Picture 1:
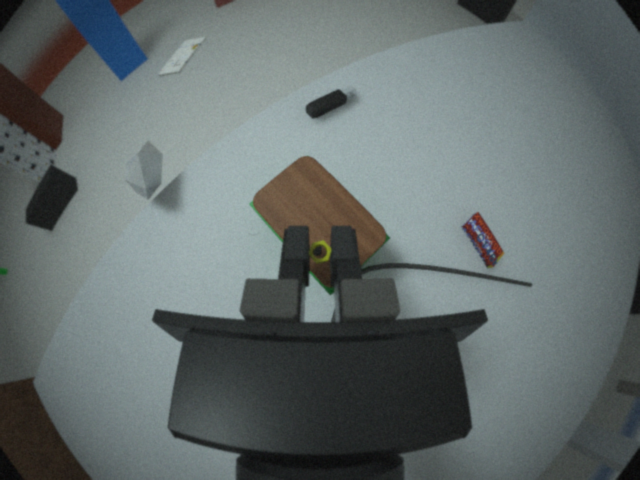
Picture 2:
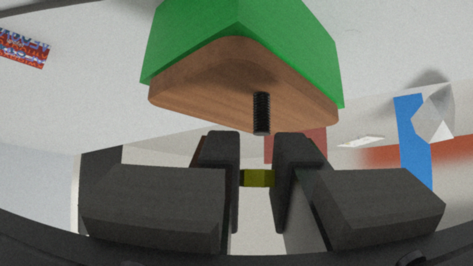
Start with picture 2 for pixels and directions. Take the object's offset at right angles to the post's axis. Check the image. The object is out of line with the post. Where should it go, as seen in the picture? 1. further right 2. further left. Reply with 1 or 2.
1
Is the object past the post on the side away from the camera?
No
